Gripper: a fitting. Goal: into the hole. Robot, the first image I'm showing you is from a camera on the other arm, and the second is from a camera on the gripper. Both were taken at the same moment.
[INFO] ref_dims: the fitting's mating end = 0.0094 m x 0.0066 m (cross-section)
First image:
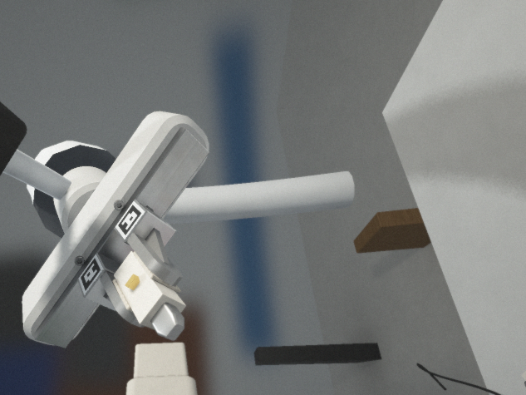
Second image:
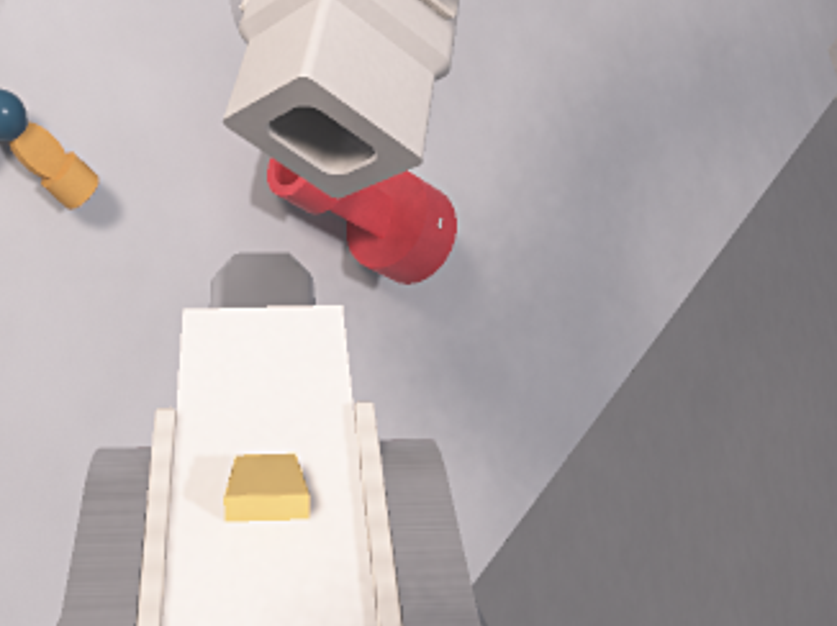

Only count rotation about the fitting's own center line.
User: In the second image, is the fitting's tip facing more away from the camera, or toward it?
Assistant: away
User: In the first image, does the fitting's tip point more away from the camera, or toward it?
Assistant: toward
